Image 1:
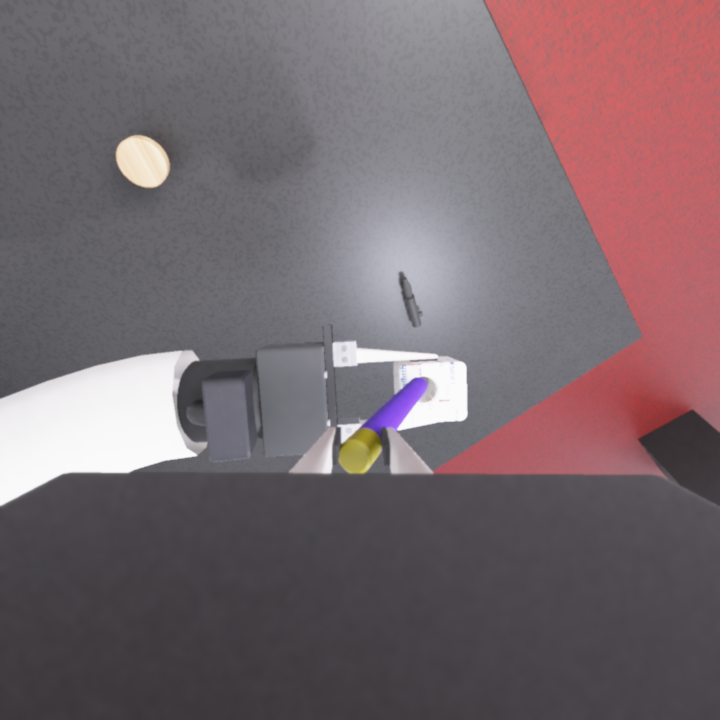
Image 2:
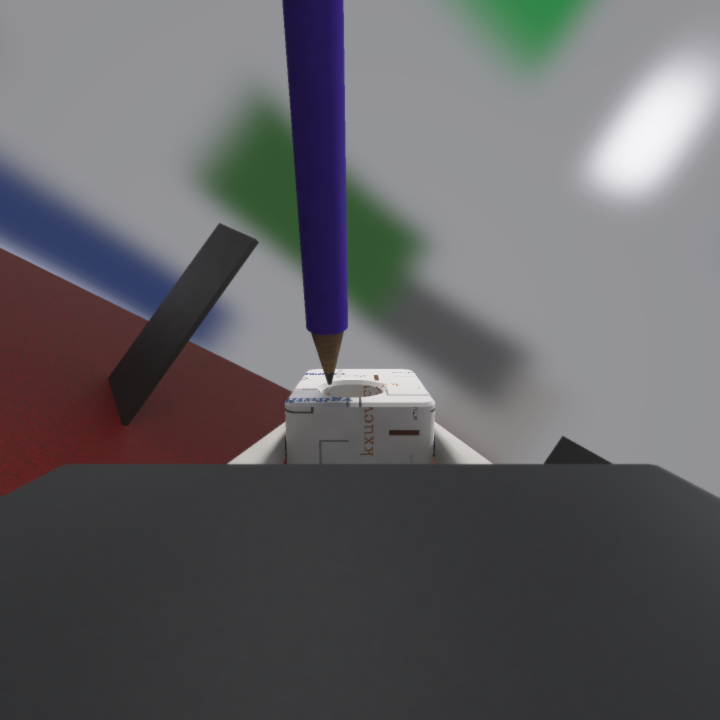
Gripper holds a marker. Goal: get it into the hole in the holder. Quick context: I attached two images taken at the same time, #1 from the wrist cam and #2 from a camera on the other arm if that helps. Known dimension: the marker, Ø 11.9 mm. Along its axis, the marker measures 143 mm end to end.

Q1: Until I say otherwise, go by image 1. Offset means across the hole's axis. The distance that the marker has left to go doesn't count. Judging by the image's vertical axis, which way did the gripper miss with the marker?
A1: Up
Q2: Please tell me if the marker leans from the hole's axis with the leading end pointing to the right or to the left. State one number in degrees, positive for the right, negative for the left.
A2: +18.4
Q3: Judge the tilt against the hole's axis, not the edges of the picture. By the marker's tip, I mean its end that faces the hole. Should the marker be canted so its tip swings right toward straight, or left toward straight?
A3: Left
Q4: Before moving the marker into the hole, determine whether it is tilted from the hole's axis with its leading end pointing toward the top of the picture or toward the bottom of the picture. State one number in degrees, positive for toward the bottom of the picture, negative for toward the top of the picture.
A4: -1.1
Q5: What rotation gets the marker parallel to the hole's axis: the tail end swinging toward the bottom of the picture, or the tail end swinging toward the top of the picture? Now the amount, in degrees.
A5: 1.1 deg up
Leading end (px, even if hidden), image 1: (422, 380)
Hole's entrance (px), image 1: (423, 390)
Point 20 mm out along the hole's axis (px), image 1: (428, 396)
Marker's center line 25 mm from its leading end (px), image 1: (416, 387)
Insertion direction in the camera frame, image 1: [0.00, -0.11, 0.99]
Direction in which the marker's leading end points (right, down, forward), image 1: [0.32, -0.12, 0.94]
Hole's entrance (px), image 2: (352, 387)
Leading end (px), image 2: (329, 383)
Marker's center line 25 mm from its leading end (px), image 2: (326, 307)
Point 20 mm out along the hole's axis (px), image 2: (351, 323)
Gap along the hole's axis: 1 mm
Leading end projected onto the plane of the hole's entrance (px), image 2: (329, 388)
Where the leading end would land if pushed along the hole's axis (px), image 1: (422, 380)
